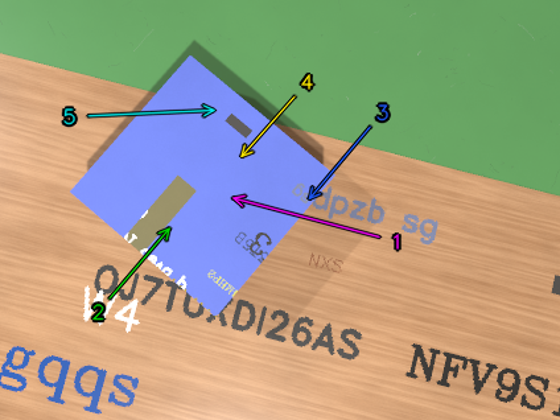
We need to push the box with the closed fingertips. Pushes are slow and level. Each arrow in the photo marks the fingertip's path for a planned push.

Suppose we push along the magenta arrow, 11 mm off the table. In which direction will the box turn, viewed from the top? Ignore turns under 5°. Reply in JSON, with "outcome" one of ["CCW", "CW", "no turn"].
{"outcome": "no turn"}
